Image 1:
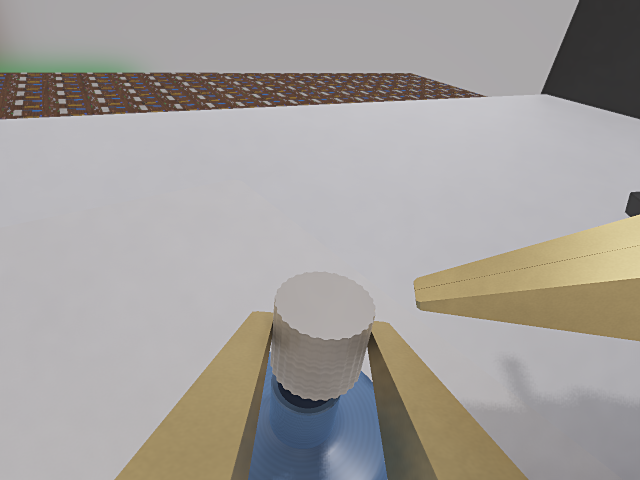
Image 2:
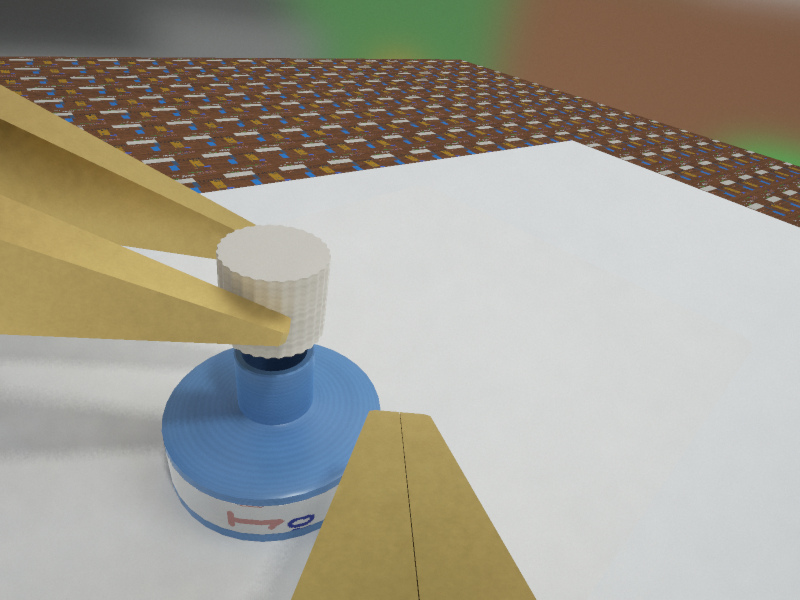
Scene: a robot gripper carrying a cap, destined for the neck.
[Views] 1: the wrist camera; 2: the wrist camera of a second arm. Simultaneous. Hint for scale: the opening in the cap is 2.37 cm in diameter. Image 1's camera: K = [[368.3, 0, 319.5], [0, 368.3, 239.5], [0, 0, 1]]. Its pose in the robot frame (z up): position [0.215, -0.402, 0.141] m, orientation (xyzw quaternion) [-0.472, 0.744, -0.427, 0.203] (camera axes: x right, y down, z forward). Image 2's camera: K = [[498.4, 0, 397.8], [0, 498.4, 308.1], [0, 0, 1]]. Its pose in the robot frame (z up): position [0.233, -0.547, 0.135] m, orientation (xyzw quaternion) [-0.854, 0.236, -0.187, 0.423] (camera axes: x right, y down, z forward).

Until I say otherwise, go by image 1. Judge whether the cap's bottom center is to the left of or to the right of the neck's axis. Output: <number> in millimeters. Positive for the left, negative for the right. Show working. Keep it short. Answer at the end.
Bottom at [315, 360], neck at [306, 381]
Gap along the axis ≈ 10.3 mm
Pushed straight on, it lands at [312, 381]
Its miss has a component of 5.8 px to the right
Scale that way ≈ 3.16 px/mm
Offset = 5.8 / 3.16 = 1.8 mm
So: -1.8

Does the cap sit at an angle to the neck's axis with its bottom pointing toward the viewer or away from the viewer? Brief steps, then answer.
If it were straight, the cap would be seen about 38° from end-on
It's seen about 41° from end-on
Its upper end leans 41 - 38 = 3° away from the viewer, so its bottom points toward the viewer
So: Toward
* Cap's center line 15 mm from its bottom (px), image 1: [321, 323]
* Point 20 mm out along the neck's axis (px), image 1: [312, 338]
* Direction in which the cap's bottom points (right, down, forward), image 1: [-0.12, 0.85, 0.52]
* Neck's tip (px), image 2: [274, 349]
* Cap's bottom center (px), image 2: [273, 324]
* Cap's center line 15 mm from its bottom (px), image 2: [274, 278]
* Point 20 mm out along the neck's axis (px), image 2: [273, 291]
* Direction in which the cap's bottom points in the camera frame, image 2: [-0.16, 0.80, 0.58]
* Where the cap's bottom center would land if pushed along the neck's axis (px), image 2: [274, 353]
